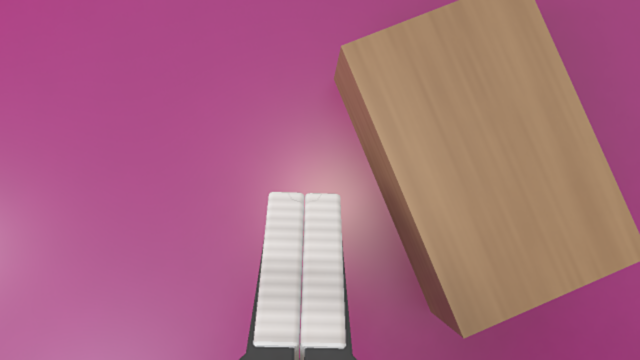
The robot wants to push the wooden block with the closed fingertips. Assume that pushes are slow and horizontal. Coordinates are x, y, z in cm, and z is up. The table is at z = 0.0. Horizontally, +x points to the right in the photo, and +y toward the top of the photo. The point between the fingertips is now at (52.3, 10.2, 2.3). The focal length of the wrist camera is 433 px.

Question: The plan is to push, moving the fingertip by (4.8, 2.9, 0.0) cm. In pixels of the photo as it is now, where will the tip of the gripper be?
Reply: (469, 117)

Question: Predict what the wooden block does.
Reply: It slides, and turns clockwise by about 20° (seen from above).
